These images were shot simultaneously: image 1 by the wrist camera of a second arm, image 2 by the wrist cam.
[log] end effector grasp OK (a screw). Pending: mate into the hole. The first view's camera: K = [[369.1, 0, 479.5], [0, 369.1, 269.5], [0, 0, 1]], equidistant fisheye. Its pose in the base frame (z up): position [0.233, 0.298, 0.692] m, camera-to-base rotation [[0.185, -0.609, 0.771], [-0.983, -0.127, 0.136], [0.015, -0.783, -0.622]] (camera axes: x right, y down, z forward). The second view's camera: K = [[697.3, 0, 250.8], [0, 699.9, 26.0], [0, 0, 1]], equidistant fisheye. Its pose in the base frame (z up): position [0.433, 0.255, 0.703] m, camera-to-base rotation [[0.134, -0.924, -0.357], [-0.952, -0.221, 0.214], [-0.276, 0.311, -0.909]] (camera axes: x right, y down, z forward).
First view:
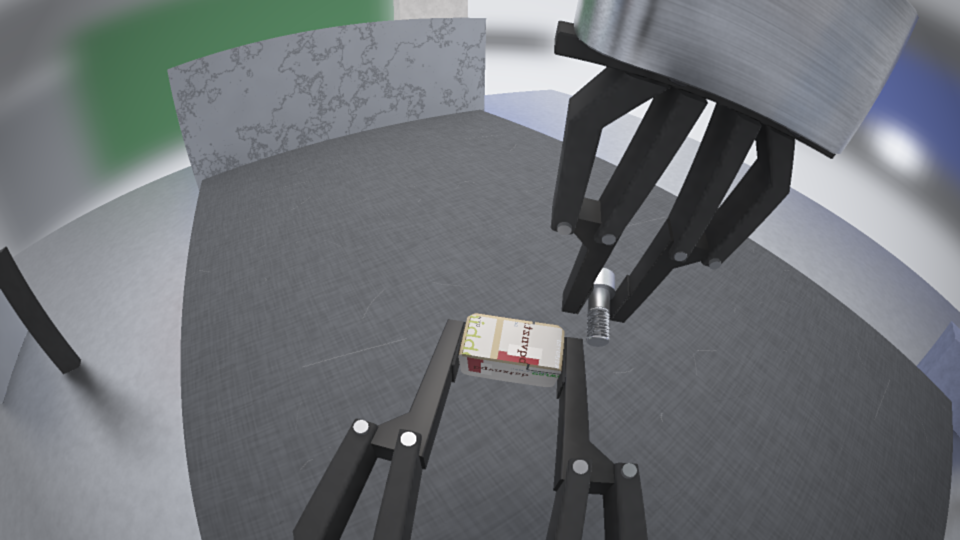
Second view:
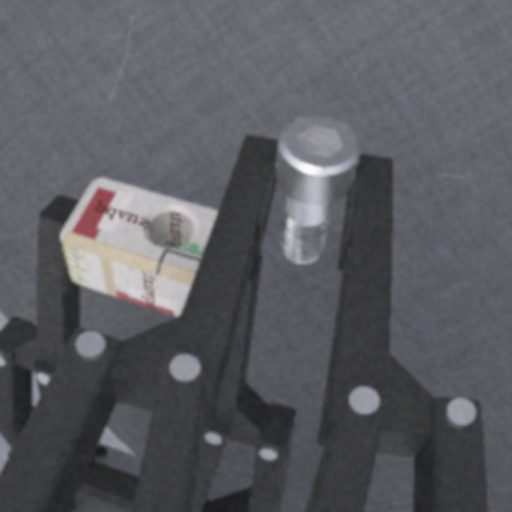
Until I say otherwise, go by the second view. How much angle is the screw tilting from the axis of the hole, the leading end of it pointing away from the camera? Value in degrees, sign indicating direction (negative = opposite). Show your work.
If it were straight, the screw would be seen about 36° from end-on
It's seen about 36° from end-on
Its rear end leans 36 - 36 = 0°
Answer: 0
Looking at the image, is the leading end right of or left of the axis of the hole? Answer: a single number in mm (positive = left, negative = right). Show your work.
Leading end at [301, 246], hole at [170, 226]
Gap along the axis ≈ 1.7 mm
Pushed straight in, it lands at [300, 251]
Its miss has a component of 131.4 px right
Scale that way ≈ 4.43 px/mm
Offset = 131.4 / 4.43 = 29.7 mm
Answer: -29.7
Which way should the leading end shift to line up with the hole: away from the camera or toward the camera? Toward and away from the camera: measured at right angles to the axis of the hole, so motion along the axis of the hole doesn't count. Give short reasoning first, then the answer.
The second view: leading end at [301, 246], hole at [170, 226]
The first view: leading end at [597, 342], hole at [527, 333]
Let g be the gap along the axis, d the offset away from the second view's camera, and s the offset to the right in the second view
s ≈ 29.7 mm
In the second view it looks -6.2 mm out along the axis: 0.61 g + 0.79 d - 0.12 s = -6.2
In the first view it looks -0.3 mm out along the axis: 0.89 g - 0.43 d - 0.13 s = -0.3
Solving: g = 1.7 mm, d = -4.7 mm
Answer: Away
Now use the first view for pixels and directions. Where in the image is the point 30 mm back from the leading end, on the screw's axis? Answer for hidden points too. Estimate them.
[598, 283]
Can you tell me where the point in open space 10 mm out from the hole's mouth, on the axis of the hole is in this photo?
[530, 311]
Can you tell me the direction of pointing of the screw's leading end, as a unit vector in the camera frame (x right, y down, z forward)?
[-0.18, 0.80, -0.57]
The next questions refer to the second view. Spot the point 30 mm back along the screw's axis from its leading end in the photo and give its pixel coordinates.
[317, 155]
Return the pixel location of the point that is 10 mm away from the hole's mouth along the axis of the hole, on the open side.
[169, 198]
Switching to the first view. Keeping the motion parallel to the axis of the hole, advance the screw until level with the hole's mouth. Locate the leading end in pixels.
[597, 345]
